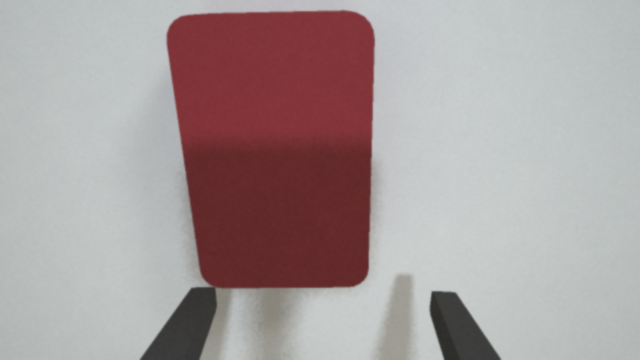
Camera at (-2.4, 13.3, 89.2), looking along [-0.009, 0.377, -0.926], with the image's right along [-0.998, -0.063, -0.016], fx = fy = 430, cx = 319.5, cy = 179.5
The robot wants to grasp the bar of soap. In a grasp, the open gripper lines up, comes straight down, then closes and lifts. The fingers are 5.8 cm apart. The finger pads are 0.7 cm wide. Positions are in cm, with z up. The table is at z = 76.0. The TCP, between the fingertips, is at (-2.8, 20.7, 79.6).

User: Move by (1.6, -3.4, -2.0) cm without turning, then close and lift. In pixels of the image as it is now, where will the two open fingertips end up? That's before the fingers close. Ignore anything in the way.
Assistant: (173, 149) and (377, 152)

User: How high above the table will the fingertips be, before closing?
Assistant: 1.6 cm

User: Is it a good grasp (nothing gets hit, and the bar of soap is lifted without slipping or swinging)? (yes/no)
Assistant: yes
